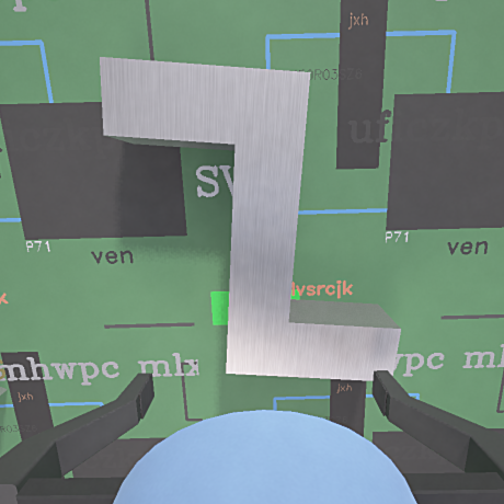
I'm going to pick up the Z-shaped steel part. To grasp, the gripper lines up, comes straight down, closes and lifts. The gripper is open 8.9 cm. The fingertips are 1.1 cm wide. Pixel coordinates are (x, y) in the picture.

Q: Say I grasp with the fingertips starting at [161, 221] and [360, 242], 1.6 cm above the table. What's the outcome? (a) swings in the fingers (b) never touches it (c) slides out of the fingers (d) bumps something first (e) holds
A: e
